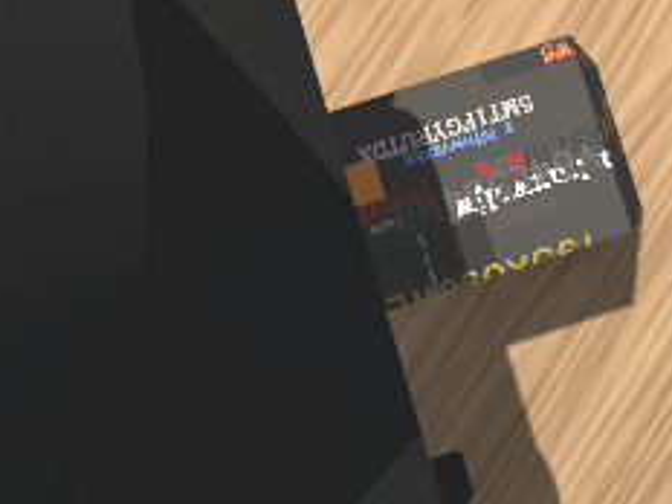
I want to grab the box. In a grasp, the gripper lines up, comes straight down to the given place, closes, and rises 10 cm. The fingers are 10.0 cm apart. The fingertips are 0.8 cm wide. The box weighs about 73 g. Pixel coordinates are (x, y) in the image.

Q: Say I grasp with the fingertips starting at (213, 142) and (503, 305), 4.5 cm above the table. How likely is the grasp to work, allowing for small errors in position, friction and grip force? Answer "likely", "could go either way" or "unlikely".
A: unlikely
